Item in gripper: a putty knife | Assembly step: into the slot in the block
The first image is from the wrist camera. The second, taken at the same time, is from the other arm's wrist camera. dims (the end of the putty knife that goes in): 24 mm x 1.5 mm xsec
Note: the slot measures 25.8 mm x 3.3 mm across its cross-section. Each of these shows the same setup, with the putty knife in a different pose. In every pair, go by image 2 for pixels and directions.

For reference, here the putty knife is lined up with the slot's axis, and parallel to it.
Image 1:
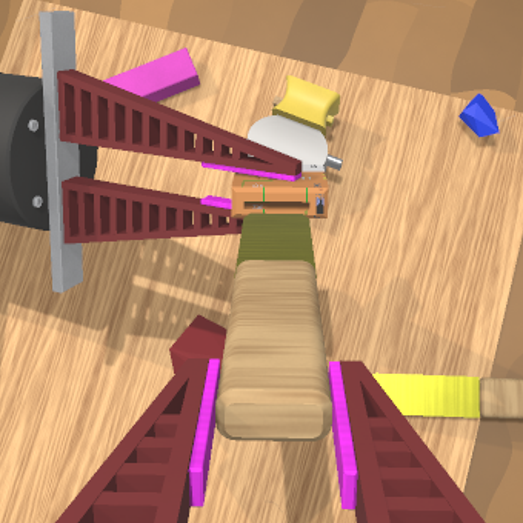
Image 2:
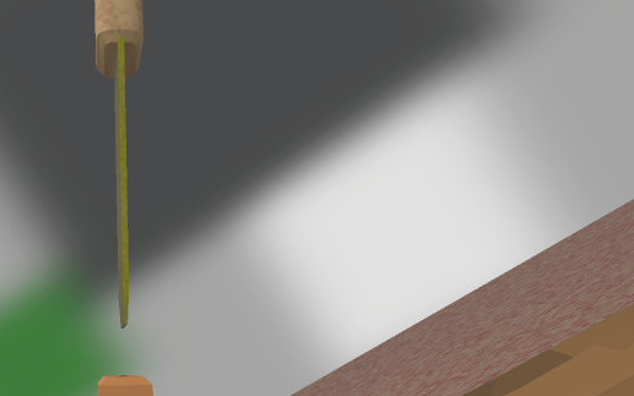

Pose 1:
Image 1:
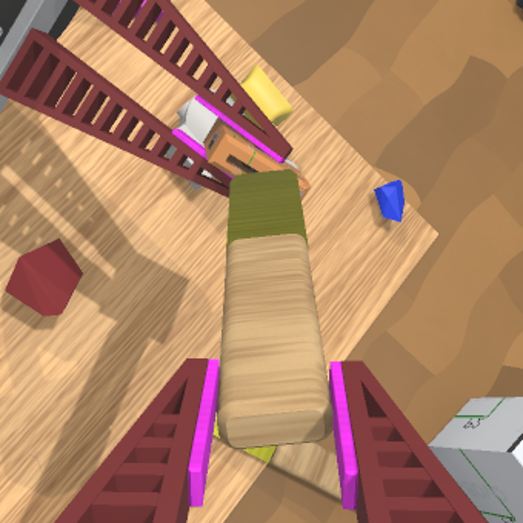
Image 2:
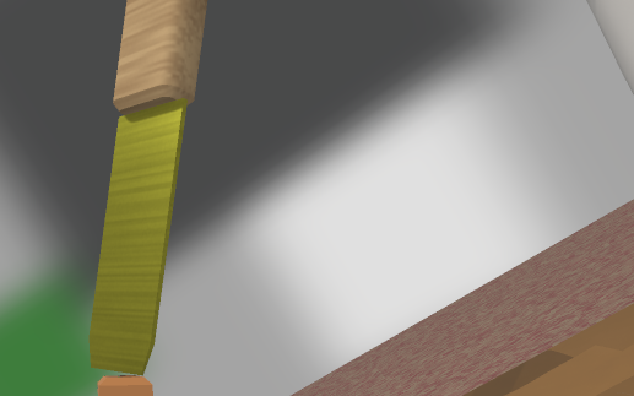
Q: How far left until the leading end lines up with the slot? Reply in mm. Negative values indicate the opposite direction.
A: -2.4
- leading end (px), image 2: (115, 371)
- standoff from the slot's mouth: 1.3 mm

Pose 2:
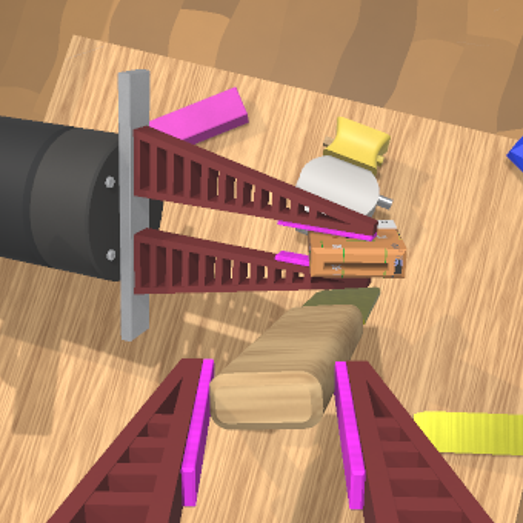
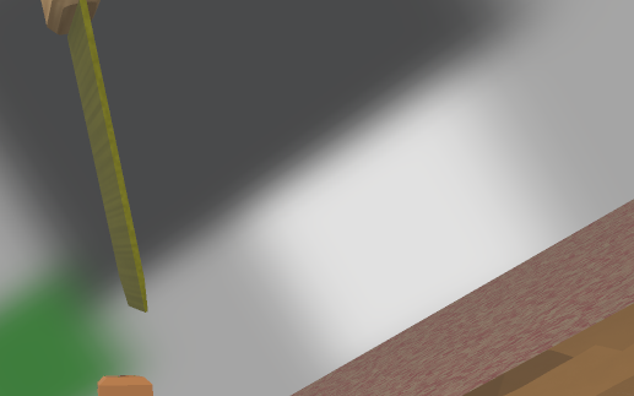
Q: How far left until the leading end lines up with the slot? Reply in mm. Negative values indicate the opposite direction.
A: 3.5
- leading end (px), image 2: (137, 308)
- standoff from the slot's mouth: 17.1 mm

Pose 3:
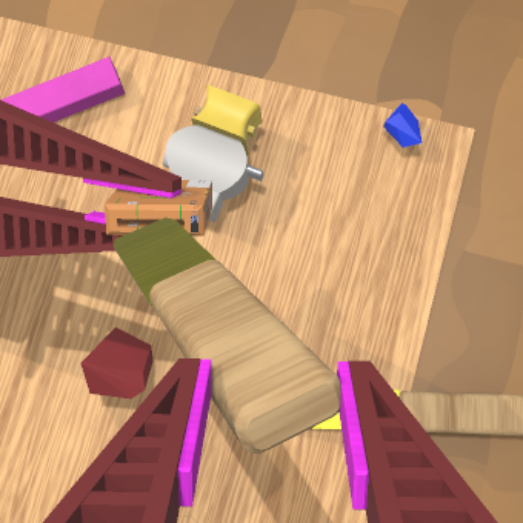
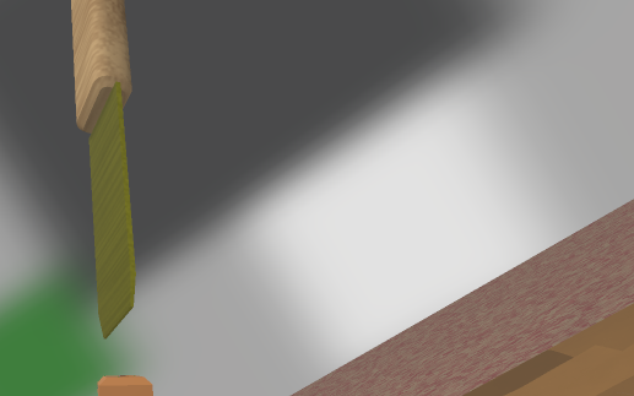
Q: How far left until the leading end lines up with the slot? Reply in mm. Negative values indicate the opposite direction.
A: -1.6
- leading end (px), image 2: (117, 323)
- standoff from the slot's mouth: 13.5 mm

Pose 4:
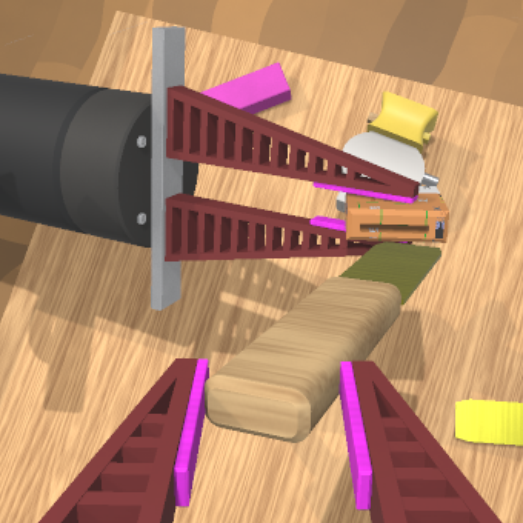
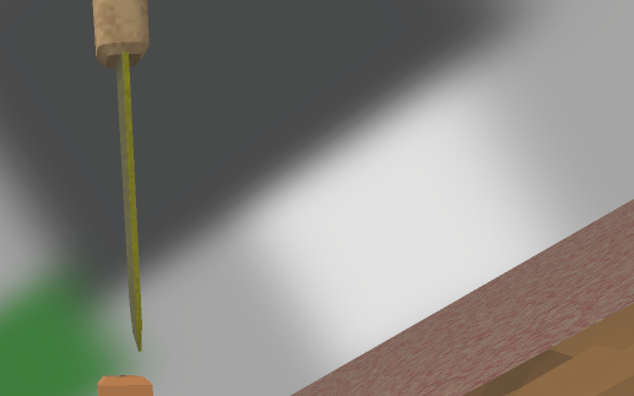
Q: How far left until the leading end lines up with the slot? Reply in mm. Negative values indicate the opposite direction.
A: 3.3
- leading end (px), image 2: (136, 341)
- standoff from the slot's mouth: 9.2 mm
